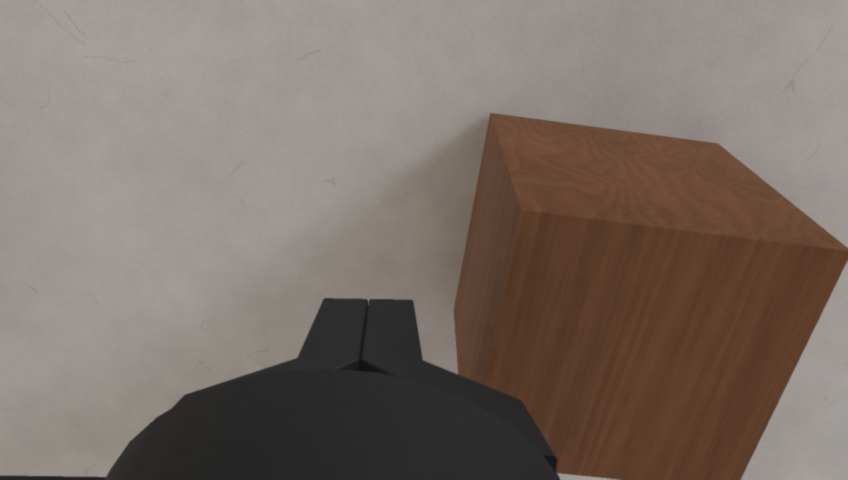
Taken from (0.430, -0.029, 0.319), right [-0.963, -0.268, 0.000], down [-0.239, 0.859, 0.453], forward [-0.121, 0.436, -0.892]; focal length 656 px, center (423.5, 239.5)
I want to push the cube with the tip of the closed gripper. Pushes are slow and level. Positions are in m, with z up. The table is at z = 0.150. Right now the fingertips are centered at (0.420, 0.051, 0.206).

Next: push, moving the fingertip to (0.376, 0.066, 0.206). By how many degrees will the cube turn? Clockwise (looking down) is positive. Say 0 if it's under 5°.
-30

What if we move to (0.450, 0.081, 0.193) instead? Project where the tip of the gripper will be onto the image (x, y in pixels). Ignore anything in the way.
(222, 374)

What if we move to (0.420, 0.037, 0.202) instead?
(386, 269)

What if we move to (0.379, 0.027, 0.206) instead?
(592, 283)

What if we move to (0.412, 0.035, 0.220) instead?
(425, 317)

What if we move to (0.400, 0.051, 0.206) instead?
(457, 354)

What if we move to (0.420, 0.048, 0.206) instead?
(370, 321)

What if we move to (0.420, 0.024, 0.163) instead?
(407, 148)

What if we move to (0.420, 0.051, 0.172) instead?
(379, 256)
